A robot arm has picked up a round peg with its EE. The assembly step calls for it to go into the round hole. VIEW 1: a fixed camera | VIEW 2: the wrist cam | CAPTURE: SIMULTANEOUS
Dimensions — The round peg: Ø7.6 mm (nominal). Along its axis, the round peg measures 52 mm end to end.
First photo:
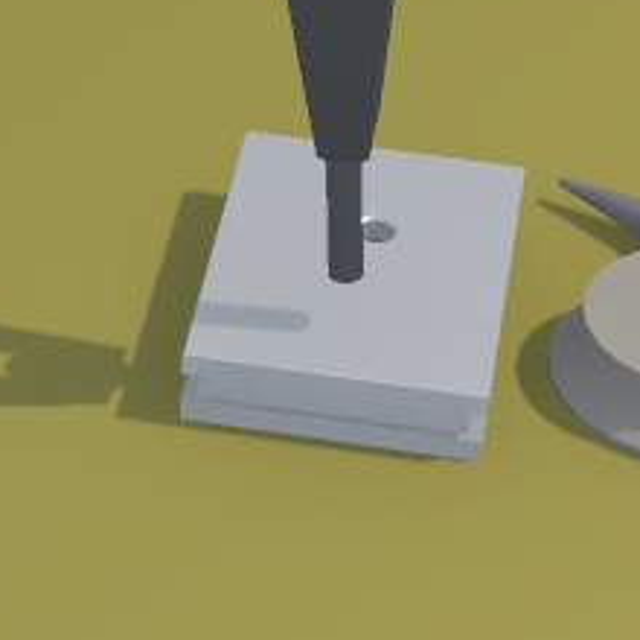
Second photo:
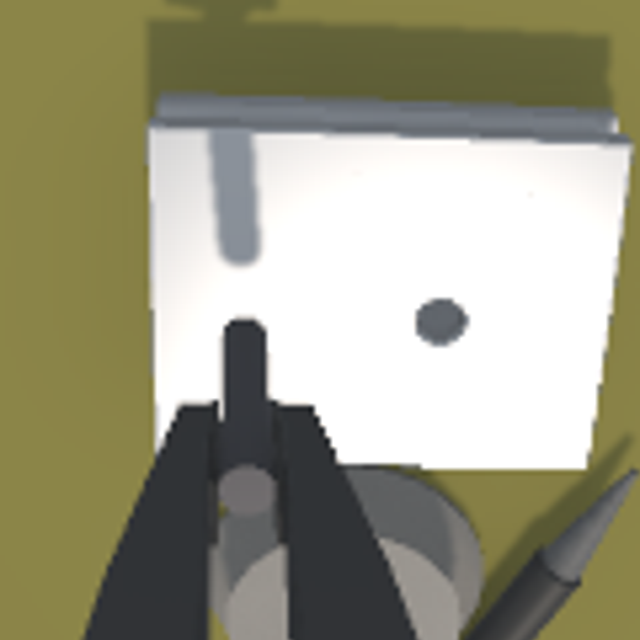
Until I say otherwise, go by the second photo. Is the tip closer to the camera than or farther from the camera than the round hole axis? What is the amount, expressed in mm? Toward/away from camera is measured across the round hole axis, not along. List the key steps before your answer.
The second photo: tip at (244, 336), round hole at (440, 322)
The first photo: tip at (345, 273), round hole at (375, 228)
Let g be the gap along the axis, d the offset away from the second photo's camera, and s the offset to the right in the second photo
s ≈ -34.1 mm
In the second photo it looks -2.2 mm out along the axis: 0.47 g + 0.87 d + 0.14 s = -2.2
In the first photo it looks -10.1 mm out along the axis: 0.79 g - 0.02 d + 0.61 s = -10.1
Solving: g = 13.4 mm, d = -4.3 mm
So: Closer, 4.3 mm

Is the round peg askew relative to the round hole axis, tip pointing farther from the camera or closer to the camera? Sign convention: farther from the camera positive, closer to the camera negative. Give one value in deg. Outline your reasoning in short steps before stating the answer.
Tip at (244, 336)
50 mm back along its center line: (246, 483)
If it were straight, that would be at (218, 512)
The difference has a component of 27.6 px closer to the camera
At about 6.02 px/mm, that's 27.6 / 6.02 = 4.6 mm
Its tail end leans asin(4.6 / 50) = 5° that way, so its tip points farther from the camera
So: 5

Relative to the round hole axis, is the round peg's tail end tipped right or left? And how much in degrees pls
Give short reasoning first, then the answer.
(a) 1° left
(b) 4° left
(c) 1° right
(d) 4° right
Tip at (244, 336)
50 mm back along its center line: (246, 483)
If it were straight, that would be at (218, 512)
The difference has a component of 29.1 px right
At about 7.43 px/mm, that's 29.1 / 7.43 = 3.9 mm
Its tail end leans asin(3.9 / 50) = 4° that way, so its tip points left
So: d

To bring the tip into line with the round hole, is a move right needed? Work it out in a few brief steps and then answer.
Tip at (244, 336), round hole at (440, 322)
Gap along the axis ≈ 13.5 mm
Pushed straight in, it lands at (250, 300)
Its miss has a component of 191.1 px left
Scale that way ≈ 5.61 px/mm
Offset = 191.1 / 5.61 = 34.1 mm
So: Yes
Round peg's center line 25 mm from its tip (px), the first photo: (344, 173)
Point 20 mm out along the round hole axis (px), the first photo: (382, 157)
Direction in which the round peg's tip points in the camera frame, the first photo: [0.05, 0.78, 0.62]
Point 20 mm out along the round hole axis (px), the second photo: (448, 379)
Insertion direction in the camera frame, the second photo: [0.05, -0.39, 0.92]
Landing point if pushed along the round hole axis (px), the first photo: (341, 321)

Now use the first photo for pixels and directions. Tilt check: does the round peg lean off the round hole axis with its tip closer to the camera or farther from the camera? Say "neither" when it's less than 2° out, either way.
Closer

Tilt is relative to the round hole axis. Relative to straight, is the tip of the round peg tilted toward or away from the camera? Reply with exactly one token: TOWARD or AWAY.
TOWARD
